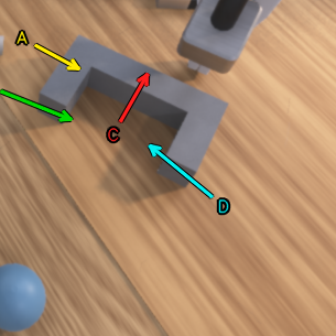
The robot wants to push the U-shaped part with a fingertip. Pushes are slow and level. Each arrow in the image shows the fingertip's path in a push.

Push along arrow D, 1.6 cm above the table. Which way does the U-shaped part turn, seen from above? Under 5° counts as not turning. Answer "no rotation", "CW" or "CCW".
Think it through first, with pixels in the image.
The push goes from (211, 196) to (150, 146).
In the image, it goes mostly left.
The center of mass is at (133, 100).
The push's line passes below the center of mass.
Pushing left, below the center of mass, turns it clockwise.
Answer: CW
